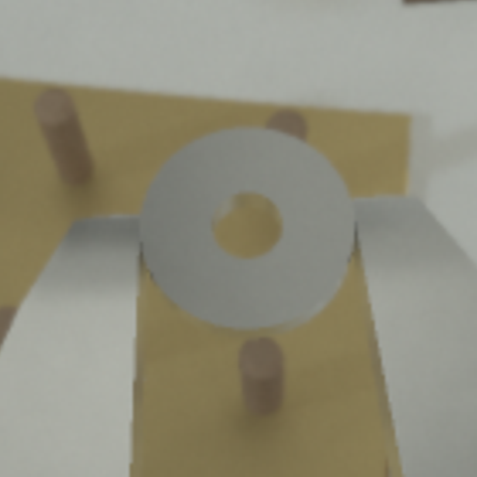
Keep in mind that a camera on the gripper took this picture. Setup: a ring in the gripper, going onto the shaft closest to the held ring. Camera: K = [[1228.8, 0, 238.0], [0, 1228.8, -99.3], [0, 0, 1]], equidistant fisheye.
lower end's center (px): (248, 238)
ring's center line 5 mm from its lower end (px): (247, 225)
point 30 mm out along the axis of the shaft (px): (257, 298)
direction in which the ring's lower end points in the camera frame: [0.03, 0.57, 0.82]
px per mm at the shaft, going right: 6.0
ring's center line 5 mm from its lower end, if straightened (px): (246, 224)
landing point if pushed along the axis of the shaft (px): (256, 360)
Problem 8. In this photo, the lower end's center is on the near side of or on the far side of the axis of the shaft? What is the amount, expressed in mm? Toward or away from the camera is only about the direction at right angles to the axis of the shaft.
near side, 1 mm
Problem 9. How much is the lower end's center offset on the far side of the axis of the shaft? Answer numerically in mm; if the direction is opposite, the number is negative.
-1
